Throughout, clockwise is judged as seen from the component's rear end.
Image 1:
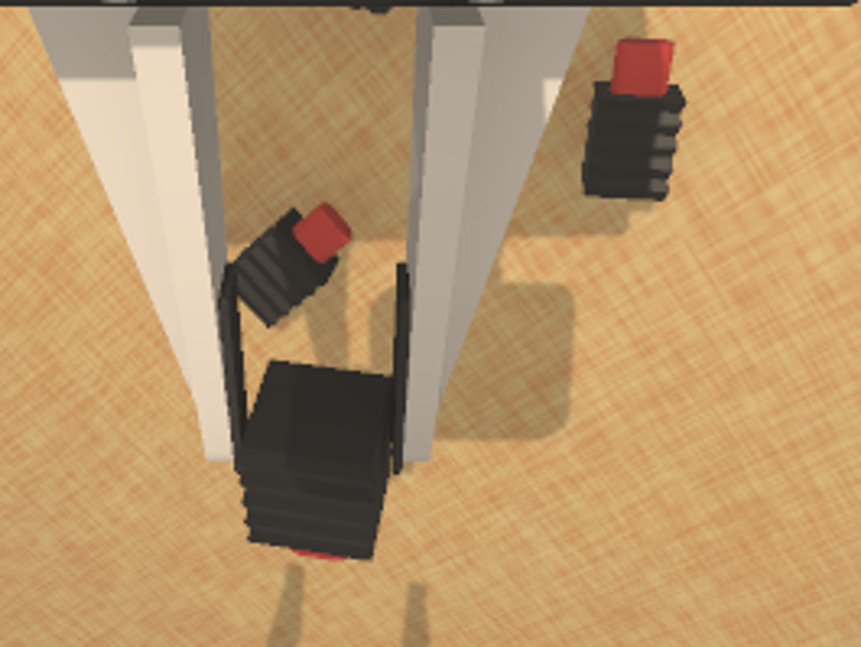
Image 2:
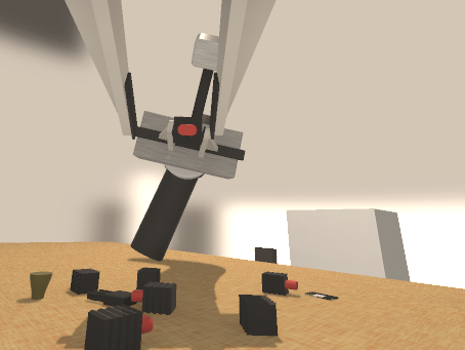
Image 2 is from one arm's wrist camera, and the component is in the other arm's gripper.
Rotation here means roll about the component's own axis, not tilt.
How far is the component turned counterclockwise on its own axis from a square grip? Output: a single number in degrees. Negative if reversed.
-11
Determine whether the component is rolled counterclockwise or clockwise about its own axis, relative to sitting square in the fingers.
Clockwise
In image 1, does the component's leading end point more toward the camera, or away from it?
Away
